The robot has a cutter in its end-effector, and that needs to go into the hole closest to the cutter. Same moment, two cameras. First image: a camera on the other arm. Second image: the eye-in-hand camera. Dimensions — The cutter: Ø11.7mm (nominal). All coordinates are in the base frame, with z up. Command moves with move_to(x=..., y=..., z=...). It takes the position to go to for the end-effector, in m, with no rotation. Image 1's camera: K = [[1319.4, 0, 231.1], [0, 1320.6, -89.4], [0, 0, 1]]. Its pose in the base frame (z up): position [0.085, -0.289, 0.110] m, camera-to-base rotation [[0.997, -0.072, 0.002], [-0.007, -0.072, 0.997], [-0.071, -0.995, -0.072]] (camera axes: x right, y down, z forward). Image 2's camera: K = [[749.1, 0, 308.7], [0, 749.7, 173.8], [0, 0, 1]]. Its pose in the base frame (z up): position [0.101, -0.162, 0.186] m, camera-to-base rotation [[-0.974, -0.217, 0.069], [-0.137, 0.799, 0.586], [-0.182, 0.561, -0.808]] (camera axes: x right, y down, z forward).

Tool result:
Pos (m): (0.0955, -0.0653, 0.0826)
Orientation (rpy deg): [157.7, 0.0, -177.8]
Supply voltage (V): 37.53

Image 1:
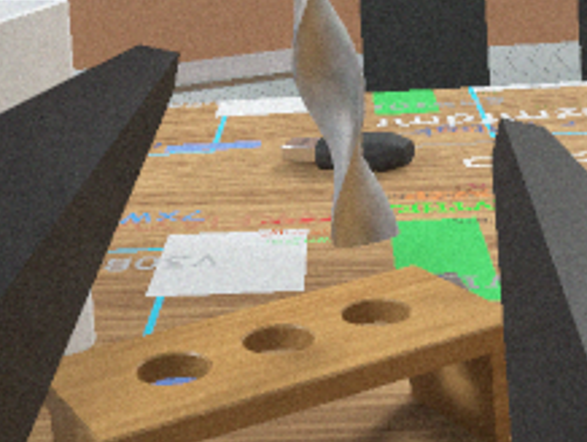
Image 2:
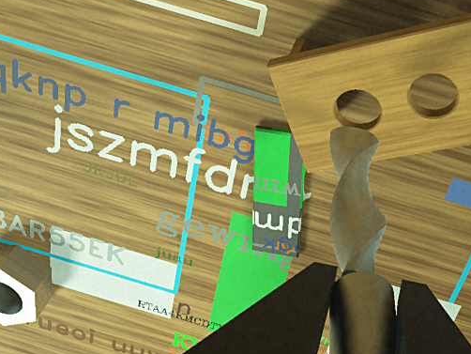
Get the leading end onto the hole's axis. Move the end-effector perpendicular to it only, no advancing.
move_to(x=0.0963, y=-0.0646, z=0.0826)
